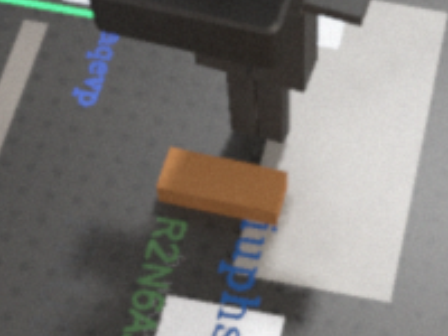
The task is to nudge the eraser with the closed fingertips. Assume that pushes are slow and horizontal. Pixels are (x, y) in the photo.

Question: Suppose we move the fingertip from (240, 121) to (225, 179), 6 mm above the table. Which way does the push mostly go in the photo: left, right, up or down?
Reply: down

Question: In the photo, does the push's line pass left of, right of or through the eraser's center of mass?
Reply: Through it

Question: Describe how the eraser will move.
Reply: It slides along with almost no turn.
